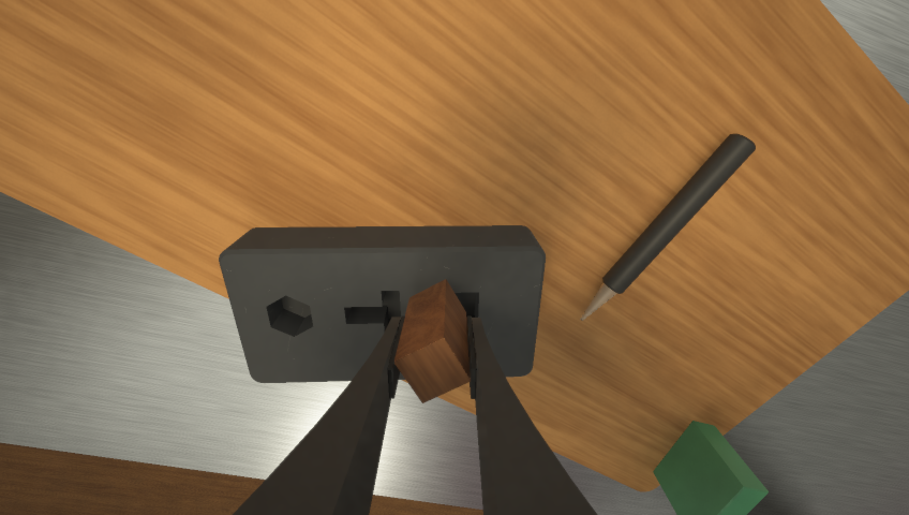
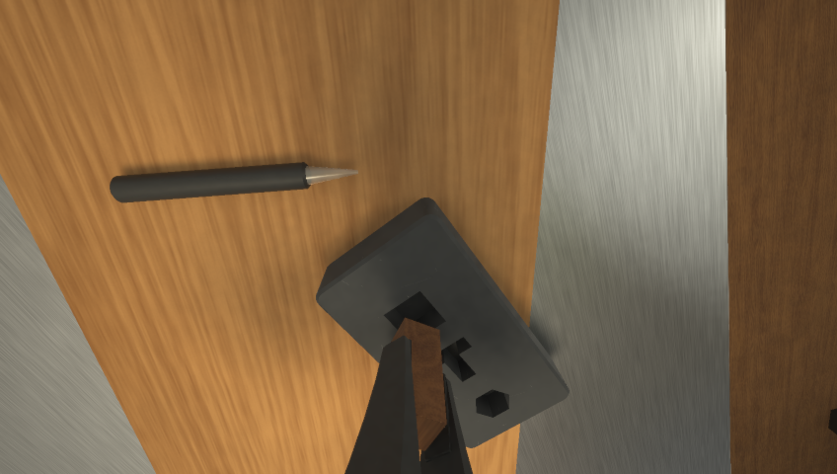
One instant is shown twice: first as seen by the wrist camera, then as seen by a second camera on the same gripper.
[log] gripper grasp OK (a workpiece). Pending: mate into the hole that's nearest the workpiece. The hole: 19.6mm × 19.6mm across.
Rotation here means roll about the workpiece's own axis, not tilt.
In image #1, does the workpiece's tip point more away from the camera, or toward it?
away
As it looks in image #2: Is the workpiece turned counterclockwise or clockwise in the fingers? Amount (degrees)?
counterclockwise, 29°
